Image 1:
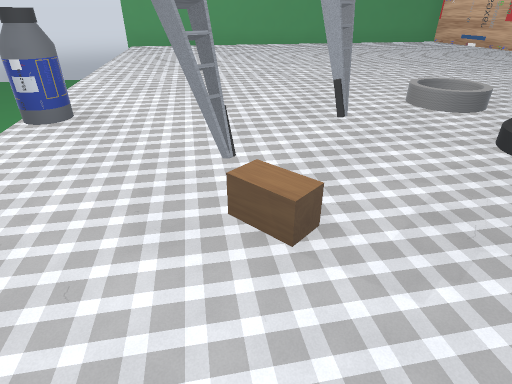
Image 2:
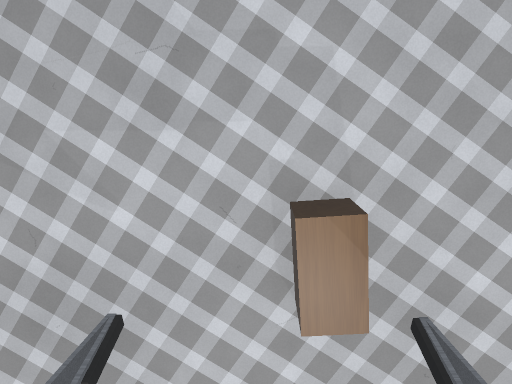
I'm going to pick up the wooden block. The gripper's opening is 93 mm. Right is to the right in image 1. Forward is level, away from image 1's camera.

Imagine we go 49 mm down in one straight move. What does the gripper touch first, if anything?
The table
